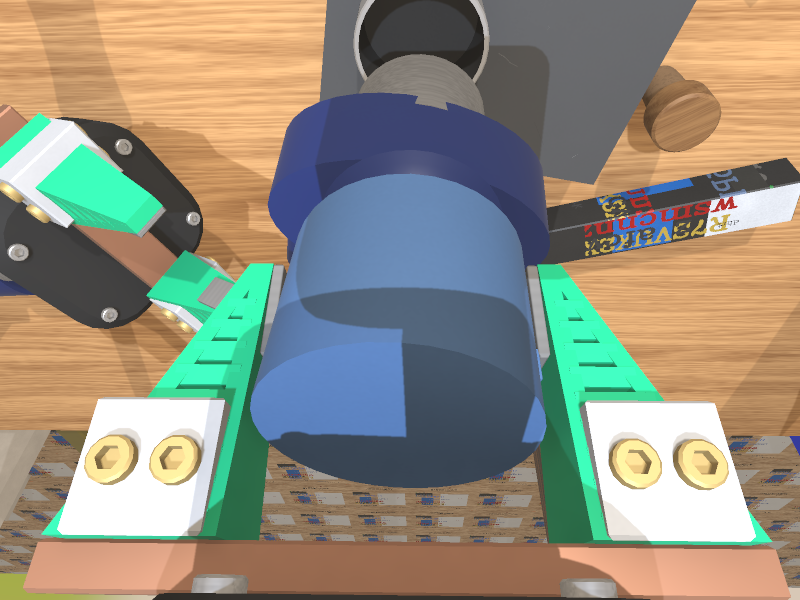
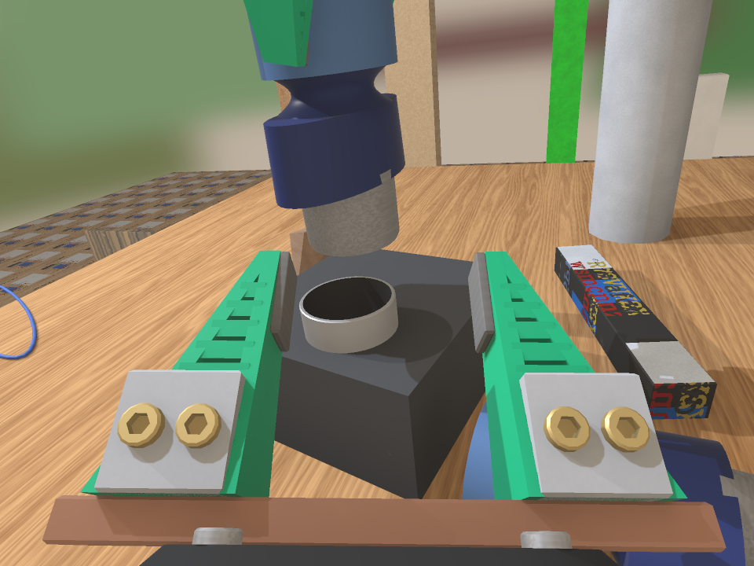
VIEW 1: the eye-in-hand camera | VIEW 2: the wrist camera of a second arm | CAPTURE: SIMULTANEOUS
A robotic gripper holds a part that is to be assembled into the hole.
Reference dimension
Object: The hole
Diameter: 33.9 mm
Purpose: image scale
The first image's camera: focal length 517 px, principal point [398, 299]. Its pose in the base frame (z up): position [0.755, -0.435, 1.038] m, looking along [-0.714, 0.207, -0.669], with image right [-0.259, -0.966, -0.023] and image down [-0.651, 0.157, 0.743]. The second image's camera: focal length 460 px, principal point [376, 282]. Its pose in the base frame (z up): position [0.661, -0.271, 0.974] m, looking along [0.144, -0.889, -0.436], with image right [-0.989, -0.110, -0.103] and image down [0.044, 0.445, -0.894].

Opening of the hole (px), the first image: [421, 48]
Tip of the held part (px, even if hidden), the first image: [419, 116]
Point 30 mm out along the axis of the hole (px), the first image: [421, 102]
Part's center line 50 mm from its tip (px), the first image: [409, 255]
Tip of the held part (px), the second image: [354, 237]
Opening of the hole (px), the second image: [347, 296]
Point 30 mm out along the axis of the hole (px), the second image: [336, 221]
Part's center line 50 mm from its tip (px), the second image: [331, 83]
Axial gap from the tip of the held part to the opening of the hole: 24.4 mm
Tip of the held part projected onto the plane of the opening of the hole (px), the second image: [362, 298]
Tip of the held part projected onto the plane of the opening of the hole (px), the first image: [418, 72]
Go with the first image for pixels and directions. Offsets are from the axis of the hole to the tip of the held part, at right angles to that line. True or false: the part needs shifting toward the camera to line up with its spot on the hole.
True
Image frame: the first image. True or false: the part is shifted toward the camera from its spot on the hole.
False
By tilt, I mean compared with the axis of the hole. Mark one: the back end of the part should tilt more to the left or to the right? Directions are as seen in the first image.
right
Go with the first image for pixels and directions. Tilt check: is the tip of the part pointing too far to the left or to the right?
right
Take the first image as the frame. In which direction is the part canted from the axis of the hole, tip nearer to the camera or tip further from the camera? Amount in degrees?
0°
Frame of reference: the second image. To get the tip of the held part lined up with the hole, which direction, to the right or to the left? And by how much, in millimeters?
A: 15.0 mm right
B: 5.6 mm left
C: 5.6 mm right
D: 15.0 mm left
B
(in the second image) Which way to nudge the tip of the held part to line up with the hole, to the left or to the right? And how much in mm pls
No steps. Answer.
Left, 5.6 mm
